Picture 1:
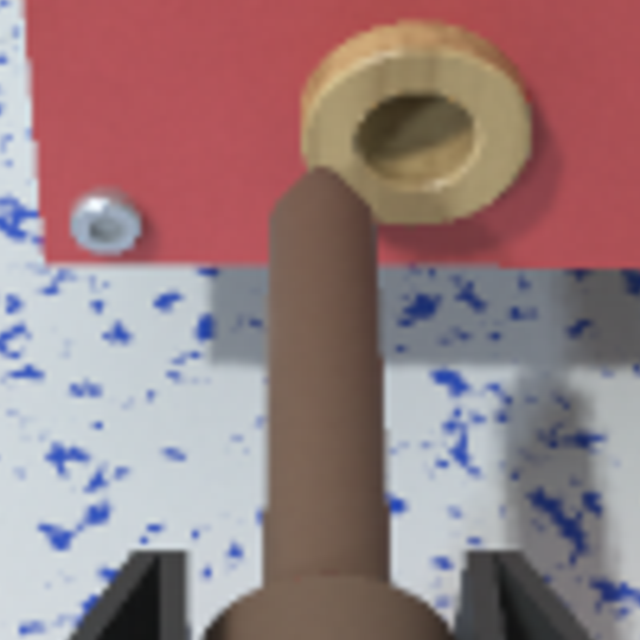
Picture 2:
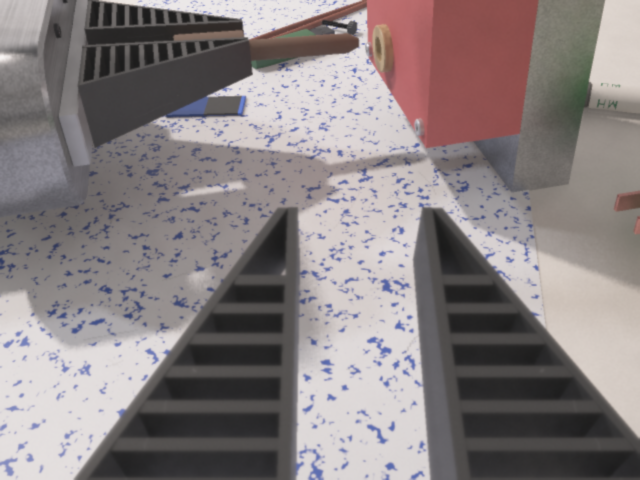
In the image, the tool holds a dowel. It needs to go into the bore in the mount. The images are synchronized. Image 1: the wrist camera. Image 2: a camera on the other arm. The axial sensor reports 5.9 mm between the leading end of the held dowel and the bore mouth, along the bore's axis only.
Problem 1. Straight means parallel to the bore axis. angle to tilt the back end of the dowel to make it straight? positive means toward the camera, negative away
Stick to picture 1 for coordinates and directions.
-3°
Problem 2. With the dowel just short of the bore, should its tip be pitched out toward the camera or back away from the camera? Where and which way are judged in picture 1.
Out toward the camera
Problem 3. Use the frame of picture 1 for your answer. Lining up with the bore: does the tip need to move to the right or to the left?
Right
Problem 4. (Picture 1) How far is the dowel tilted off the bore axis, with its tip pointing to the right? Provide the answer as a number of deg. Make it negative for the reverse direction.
1
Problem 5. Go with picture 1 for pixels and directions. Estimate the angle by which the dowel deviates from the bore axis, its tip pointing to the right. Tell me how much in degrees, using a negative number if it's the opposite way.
1
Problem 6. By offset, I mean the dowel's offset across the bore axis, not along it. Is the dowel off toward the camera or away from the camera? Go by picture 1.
toward the camera
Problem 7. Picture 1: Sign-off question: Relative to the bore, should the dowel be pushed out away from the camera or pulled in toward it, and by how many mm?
Out away from the camera, 1 mm
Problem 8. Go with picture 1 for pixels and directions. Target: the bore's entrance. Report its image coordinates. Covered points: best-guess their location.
[417, 142]
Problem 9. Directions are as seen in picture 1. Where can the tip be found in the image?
[321, 186]
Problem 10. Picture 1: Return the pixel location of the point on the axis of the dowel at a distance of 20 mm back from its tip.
[324, 366]
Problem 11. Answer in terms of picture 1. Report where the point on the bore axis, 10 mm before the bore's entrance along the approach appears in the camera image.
[427, 227]
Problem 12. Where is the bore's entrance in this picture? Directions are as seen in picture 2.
[378, 49]
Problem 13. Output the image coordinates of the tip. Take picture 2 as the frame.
[358, 42]
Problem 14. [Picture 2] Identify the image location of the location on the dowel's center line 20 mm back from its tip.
[308, 46]
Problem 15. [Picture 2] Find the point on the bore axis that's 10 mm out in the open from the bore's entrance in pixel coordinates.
[353, 52]
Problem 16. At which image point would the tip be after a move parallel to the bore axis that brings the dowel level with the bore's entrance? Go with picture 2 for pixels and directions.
[373, 40]
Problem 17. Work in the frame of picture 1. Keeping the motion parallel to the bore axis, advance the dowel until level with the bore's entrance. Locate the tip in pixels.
[318, 137]
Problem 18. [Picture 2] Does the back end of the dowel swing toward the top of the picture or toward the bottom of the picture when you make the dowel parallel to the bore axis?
Down
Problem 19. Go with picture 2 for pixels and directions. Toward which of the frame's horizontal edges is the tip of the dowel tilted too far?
Toward the bottom edge
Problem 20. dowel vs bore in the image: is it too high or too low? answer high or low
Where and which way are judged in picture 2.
high
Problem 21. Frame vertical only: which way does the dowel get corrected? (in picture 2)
Toward the bottom
